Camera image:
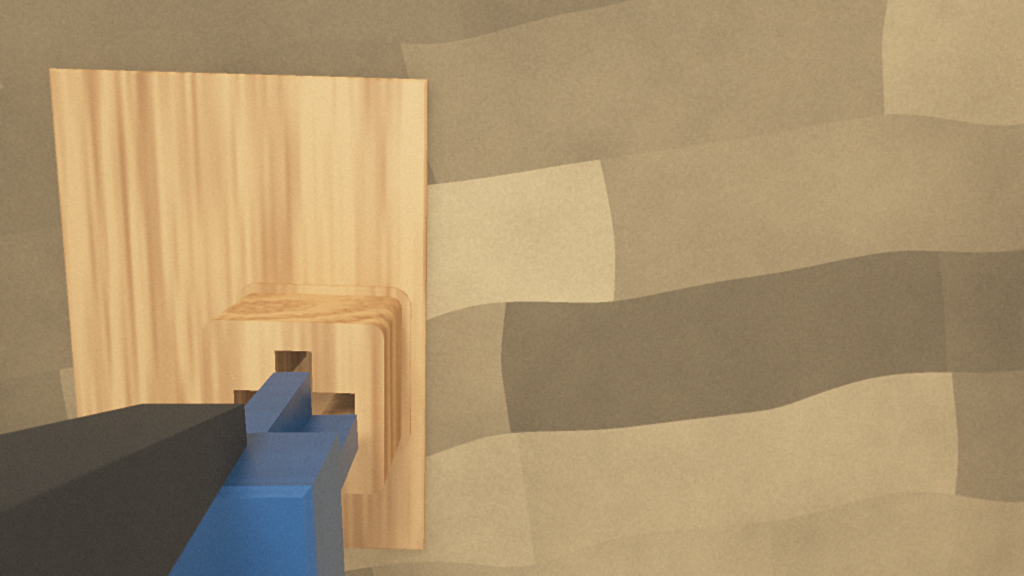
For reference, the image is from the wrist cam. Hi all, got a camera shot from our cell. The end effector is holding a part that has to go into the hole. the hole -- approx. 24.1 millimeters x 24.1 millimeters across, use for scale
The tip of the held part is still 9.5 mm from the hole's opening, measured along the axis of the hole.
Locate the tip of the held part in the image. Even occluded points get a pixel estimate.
(295, 431)
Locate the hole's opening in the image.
(294, 408)
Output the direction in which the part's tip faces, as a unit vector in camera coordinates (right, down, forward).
[-0.02, -0.20, 0.98]
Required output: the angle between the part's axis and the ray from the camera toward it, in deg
25°
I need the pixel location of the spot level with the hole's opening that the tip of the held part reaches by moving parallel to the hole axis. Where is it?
(307, 414)
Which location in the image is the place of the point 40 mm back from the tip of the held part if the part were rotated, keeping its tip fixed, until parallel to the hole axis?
(221, 537)
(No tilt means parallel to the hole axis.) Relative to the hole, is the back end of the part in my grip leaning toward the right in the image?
Yes
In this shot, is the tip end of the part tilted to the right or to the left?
It's tilted to the left.
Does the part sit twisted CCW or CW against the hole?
It sits twisted 2° CCW.
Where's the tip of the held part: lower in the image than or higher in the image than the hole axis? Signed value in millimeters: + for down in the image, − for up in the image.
1
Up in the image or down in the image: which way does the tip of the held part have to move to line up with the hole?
up
